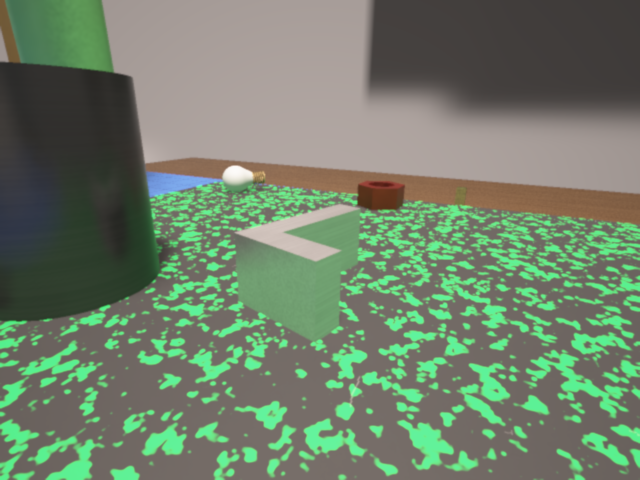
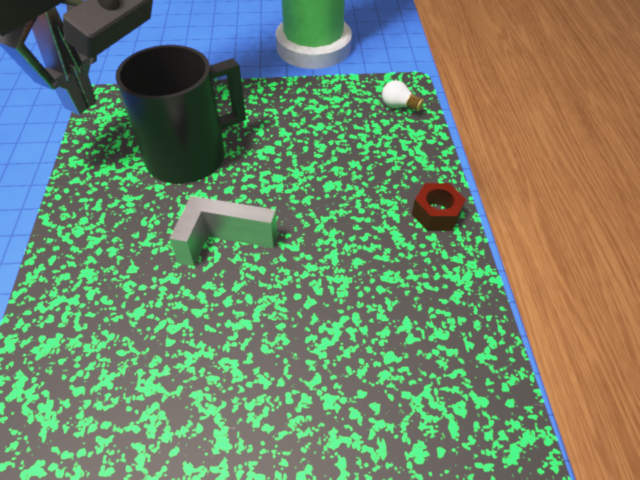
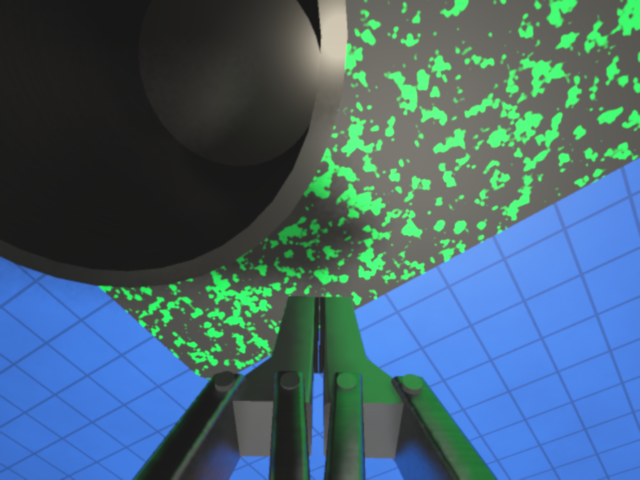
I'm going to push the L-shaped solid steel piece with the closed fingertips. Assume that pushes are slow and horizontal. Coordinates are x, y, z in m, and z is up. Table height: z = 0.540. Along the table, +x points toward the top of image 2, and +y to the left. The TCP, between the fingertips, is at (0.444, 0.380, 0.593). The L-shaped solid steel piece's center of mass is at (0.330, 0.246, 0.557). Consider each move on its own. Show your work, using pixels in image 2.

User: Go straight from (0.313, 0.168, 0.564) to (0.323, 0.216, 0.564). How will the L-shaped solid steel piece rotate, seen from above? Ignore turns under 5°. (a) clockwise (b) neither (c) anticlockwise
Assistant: Center of mass: (219, 226)
Path: (313, 237) to (254, 227)
The line of the push goes through the center of mass.
That leaves almost no lever to turn it.
Answer: b

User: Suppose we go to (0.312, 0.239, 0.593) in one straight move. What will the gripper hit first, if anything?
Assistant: Path of the gripper's tip: (80, 105) to (219, 214)
Height above the table: 0.053 m to 0.053 m
After 0.033 m, a finger hits the mug at (118, 68).
Answer: The mug

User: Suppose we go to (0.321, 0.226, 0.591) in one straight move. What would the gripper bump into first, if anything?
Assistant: Path of the gripper's tip: (80, 105) to (237, 207)
Height above the table: 0.053 m to 0.051 m
After 0.031 m, a finger hits the mug at (119, 66).
Answer: The mug
